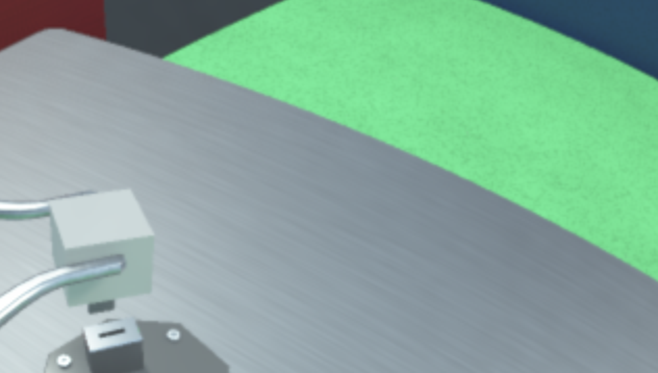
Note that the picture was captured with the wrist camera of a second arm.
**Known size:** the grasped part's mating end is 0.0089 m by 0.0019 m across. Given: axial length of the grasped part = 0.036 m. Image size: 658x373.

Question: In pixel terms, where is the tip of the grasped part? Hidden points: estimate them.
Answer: [101, 310]

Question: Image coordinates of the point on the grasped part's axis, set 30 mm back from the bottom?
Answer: [99, 234]

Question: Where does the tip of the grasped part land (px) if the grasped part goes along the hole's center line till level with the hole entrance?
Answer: [103, 335]

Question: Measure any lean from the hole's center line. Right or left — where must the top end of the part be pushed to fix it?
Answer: It must be pushed to the left.

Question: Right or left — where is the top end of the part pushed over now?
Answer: It is pushed over to the right.

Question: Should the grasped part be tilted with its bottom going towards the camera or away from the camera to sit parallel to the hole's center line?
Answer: Away

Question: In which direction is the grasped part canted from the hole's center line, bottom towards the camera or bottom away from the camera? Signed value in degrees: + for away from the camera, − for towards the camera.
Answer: -4

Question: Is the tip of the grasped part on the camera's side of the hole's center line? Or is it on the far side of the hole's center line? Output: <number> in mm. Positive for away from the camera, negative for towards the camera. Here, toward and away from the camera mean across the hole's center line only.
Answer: -1

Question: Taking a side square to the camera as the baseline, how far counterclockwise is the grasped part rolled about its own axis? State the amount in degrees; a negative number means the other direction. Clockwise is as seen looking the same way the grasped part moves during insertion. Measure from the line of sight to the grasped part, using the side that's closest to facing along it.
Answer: 13
